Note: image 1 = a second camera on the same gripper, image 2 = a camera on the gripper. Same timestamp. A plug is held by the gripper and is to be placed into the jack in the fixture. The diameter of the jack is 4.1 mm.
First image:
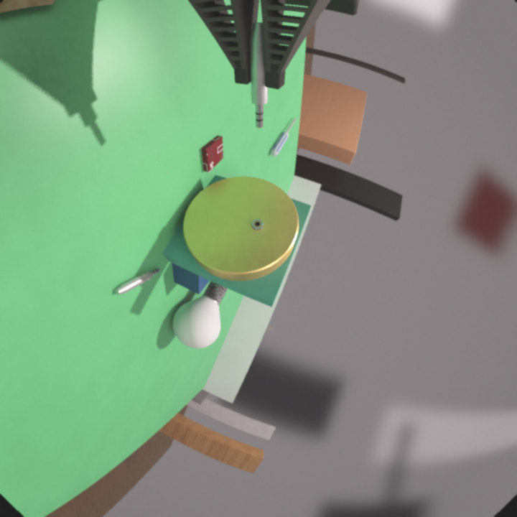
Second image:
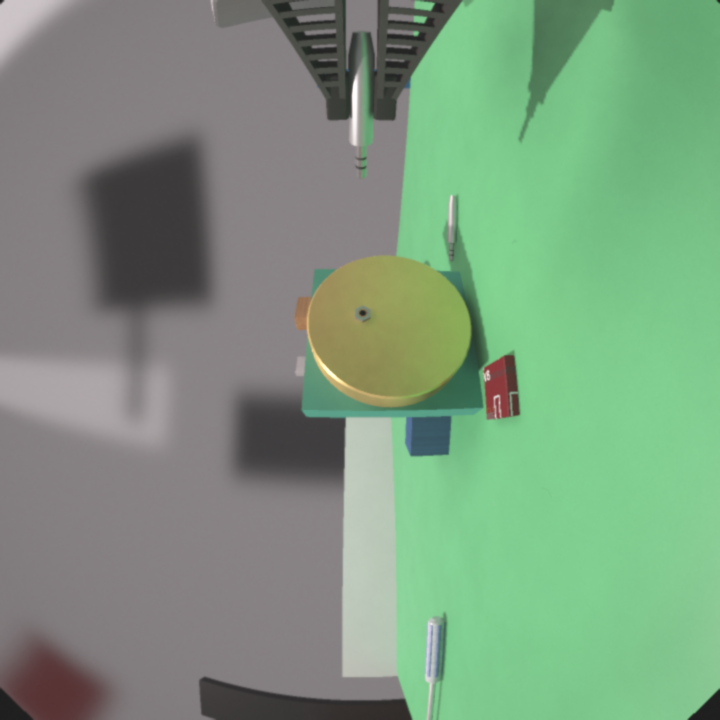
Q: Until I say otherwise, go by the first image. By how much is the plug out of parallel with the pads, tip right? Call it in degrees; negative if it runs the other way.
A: 0.0
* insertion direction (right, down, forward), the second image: [0.00, 0.44, 0.90]
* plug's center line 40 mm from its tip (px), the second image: (361, 63)
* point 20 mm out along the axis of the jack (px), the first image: (257, 208)
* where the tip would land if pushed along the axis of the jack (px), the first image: (258, 224)

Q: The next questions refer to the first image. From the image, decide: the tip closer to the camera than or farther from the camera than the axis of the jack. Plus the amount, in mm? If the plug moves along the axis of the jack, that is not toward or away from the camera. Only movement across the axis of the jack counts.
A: closer, 0.5 mm
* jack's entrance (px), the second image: (362, 313)
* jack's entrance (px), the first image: (257, 224)
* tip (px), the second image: (361, 177)
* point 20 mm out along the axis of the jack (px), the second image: (363, 292)
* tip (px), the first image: (259, 126)
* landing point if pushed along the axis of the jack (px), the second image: (360, 313)
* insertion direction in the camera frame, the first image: [0.00, 0.44, 0.90]

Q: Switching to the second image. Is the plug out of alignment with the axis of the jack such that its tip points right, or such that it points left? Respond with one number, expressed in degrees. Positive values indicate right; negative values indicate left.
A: 0.0

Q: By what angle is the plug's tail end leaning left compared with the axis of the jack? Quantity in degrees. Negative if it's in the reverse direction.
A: 0.0
